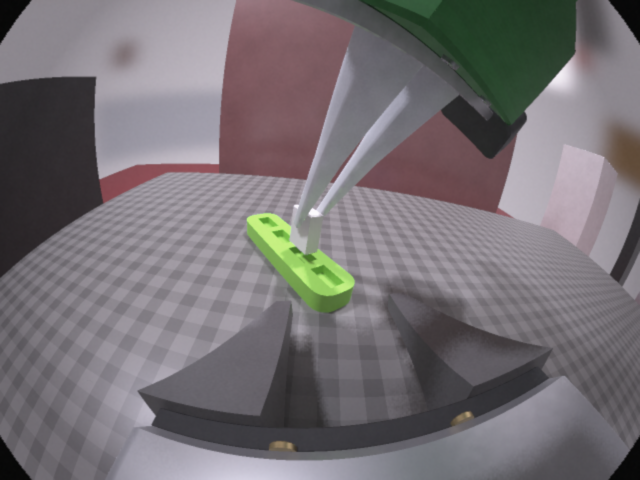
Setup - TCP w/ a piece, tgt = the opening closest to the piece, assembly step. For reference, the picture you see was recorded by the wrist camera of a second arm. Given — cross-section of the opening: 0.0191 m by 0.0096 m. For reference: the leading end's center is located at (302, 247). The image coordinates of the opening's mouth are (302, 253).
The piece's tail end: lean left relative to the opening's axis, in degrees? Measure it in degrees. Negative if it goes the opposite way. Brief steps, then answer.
Leading end at (302, 247)
20 mm back along its center line: (307, 216)
If it were straight, that would be at (305, 217)
The difference has a component of 1.5 px right
At about 1.74 px/mm, that's 1.5 / 1.74 = 0.9 mm
Its tail end leans asin(0.9 / 20) = 3° that way, so its leading end points left
Answer: -3
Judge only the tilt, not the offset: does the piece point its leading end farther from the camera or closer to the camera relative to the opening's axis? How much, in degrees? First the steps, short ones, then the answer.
Leading end at (302, 247)
20 mm back along its center line: (307, 216)
If it were straight, that would be at (305, 217)
The difference has a component of 0.4 px farther from the camera
At about 0.67 px/mm, that's 0.4 / 0.67 = 0.6 mm
Its tail end leans asin(0.6 / 20) = 2° that way, so its leading end points closer to the camera
Answer: closer, 2°
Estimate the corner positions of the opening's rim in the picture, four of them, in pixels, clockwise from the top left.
(288, 248), (300, 244), (317, 259), (304, 263)
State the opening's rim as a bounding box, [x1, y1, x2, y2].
[288, 244, 317, 263]
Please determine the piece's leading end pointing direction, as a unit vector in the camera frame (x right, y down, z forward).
[-0.16, 0.88, 0.44]
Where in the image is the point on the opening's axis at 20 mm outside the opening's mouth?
(305, 224)
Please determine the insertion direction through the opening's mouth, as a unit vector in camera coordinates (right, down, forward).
[-0.12, 0.88, 0.47]
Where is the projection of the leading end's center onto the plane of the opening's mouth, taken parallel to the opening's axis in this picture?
(302, 253)
